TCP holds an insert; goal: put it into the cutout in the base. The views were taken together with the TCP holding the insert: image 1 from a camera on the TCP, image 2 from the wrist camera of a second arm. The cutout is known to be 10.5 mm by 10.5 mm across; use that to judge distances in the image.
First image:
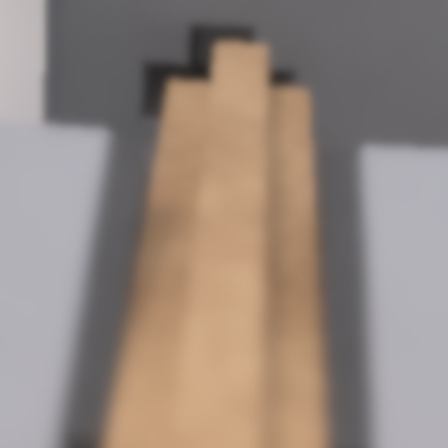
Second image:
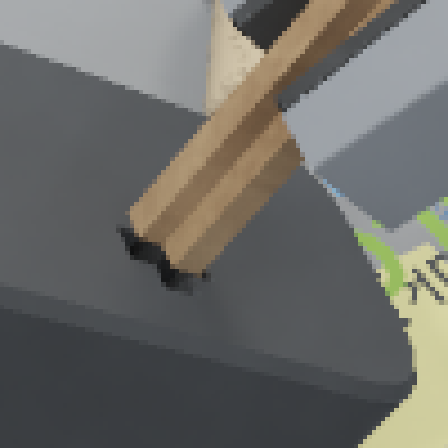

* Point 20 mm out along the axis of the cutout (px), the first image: (206, 217)

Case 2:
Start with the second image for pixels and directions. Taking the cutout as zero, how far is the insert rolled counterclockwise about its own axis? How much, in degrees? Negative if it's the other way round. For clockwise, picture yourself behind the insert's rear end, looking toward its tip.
0.0
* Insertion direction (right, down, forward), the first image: [0.01, -0.22, 0.98]
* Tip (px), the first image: (237, 108)
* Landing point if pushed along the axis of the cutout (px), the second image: (163, 244)
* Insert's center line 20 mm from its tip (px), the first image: (229, 234)
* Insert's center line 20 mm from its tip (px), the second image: (294, 97)

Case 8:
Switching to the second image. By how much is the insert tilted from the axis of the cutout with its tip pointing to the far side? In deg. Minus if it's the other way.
-0.3

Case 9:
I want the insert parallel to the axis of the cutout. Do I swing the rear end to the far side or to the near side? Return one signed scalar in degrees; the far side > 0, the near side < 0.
-0.3
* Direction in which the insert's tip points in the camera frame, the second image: [-0.60, 0.61, 0.52]
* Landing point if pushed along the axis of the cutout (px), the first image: (237, 102)

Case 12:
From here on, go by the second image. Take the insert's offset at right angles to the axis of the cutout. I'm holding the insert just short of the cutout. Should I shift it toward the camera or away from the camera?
I should shift it toward the camera.

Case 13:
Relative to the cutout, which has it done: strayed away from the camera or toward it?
away
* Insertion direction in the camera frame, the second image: [-0.60, 0.61, 0.52]
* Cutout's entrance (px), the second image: (165, 253)
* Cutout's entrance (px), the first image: (217, 96)
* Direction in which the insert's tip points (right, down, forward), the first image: [0.01, -0.23, 0.97]
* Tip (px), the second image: (170, 236)
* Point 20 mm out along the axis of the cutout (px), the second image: (288, 113)

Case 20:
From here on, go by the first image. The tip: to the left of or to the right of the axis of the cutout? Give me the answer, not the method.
Right
